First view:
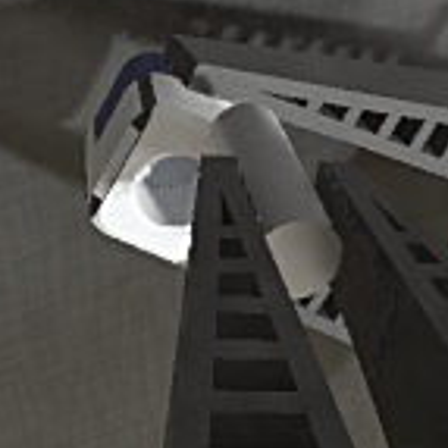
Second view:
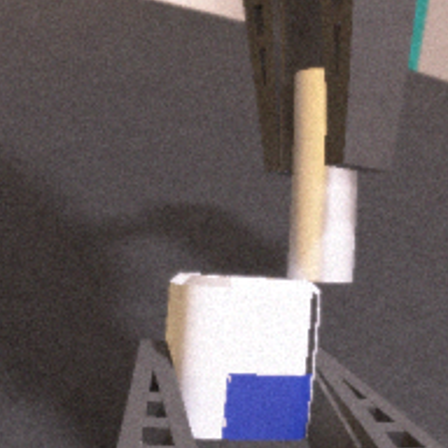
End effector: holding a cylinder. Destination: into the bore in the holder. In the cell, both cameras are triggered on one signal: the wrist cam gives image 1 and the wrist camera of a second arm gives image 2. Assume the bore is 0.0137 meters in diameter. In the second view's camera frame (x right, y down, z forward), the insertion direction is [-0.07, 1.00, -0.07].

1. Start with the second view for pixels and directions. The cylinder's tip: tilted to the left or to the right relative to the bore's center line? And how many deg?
0°

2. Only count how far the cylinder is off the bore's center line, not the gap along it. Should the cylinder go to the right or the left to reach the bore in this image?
The left

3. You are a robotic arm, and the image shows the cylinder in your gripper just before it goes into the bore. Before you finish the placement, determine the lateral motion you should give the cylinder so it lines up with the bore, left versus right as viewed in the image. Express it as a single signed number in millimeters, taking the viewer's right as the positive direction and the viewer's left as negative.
-15.0 mm

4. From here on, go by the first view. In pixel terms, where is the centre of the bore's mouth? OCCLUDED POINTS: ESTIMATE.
(176, 195)

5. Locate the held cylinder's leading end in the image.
(244, 136)

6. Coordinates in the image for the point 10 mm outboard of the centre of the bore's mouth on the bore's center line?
(183, 223)

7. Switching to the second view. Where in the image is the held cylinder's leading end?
(319, 280)

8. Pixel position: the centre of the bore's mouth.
(240, 277)

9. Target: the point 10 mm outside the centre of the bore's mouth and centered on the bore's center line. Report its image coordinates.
(243, 224)

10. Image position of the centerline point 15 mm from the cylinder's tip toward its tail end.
(323, 199)

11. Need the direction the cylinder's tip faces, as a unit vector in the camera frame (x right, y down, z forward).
[-0.06, 1.00, -0.03]

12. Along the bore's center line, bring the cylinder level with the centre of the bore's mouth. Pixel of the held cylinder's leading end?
(319, 282)

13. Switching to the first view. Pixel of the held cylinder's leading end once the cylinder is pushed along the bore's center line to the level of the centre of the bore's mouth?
(244, 136)

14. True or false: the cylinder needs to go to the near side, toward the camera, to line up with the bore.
False

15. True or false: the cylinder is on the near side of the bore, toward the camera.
True
